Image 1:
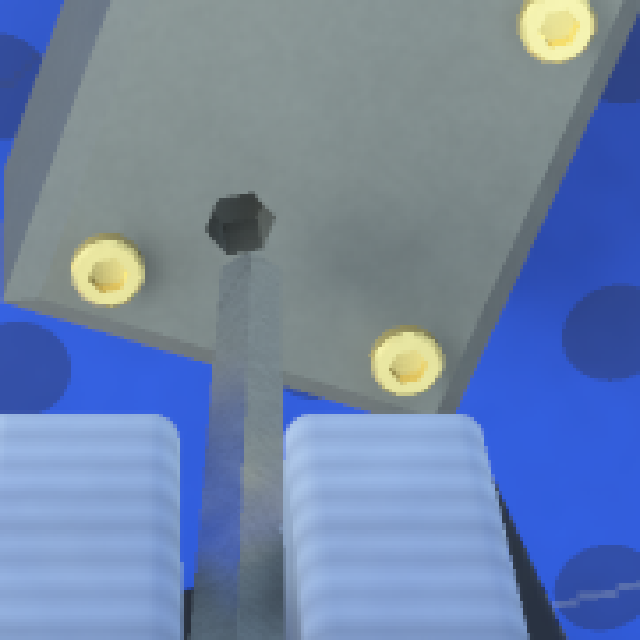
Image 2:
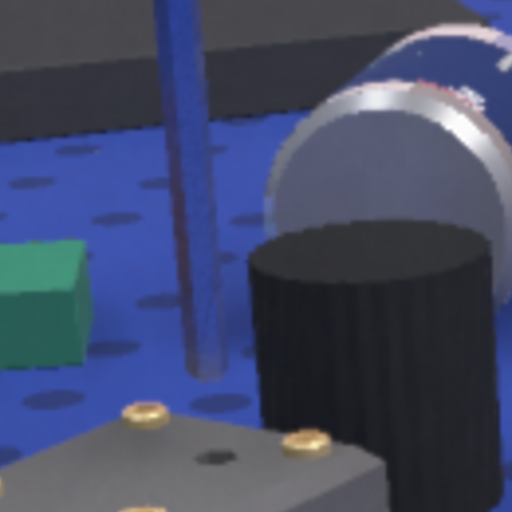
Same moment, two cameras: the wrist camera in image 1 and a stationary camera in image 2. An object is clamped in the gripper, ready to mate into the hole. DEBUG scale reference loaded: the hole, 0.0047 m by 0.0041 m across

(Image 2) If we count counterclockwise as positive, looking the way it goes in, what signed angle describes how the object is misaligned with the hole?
20°
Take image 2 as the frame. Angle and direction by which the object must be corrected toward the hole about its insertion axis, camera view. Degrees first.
20° clockwise
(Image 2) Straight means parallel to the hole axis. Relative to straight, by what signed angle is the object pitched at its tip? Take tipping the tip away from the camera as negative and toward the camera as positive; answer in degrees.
-13°
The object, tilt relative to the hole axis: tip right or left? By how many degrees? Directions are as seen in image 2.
1 degree left
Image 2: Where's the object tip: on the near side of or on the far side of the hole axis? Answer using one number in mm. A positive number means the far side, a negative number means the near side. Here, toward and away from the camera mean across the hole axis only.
+0.1
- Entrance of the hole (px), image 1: [240, 224]
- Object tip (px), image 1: [250, 283]
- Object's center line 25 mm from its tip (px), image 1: [246, 395]
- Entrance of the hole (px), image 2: [215, 457]
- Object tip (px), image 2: [207, 373]
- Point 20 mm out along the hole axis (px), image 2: [196, 260]
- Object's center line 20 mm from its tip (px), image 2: [192, 186]
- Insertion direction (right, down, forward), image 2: [0.05, 0.91, 0.42]
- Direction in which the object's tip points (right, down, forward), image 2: [0.01, 0.80, 0.61]
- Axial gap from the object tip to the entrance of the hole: 8.7 mm
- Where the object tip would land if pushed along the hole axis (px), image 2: [216, 457]
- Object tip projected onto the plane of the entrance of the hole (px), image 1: [240, 226]
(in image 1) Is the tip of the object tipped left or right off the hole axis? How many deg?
3 degrees right
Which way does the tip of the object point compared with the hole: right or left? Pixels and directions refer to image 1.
Right
